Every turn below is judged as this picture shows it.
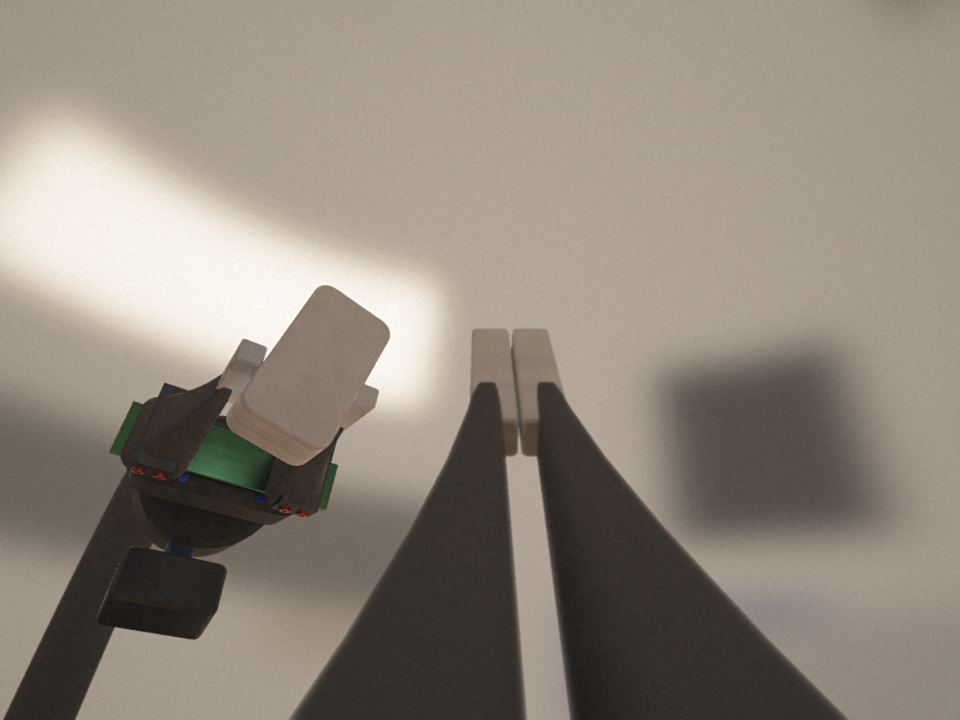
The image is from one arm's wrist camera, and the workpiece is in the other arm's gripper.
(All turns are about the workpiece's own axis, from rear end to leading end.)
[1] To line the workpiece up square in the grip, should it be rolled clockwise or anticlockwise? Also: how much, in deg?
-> anticlockwise, 14°
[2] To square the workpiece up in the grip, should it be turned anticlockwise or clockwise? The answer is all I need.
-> anticlockwise
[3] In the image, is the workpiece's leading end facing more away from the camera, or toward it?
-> toward
